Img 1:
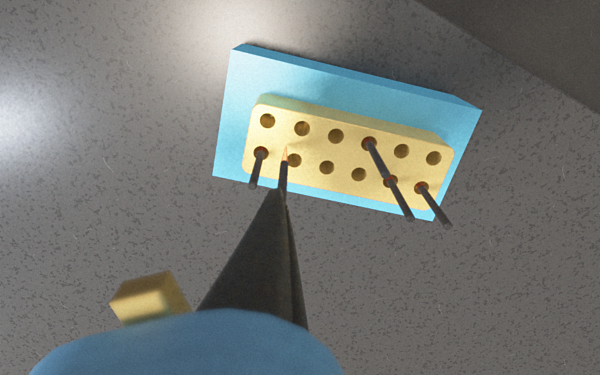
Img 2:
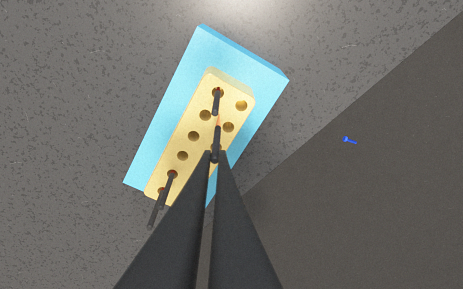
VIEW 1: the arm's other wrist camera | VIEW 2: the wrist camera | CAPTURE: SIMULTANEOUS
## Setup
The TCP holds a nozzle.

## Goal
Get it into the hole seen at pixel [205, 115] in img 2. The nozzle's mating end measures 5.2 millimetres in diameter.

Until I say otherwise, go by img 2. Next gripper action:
Move the nozzle 13 mm to the left and 5 mm away from the viewer. Then guide it straight in.
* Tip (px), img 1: (285, 146)
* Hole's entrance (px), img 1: (294, 160)
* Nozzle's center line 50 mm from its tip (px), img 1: (283, 173)
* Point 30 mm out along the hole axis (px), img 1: (293, 176)
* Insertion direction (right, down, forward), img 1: [0.00, -0.42, 0.91]
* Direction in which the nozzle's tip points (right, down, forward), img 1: [0.00, -0.42, 0.91]
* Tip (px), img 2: (219, 114)
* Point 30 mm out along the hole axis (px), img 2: (202, 126)
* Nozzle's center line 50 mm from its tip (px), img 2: (217, 135)
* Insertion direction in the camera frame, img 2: [0.00, -0.42, 0.91]
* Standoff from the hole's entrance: 3 mm
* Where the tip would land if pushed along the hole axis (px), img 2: (219, 113)
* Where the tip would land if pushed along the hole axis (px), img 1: (286, 144)
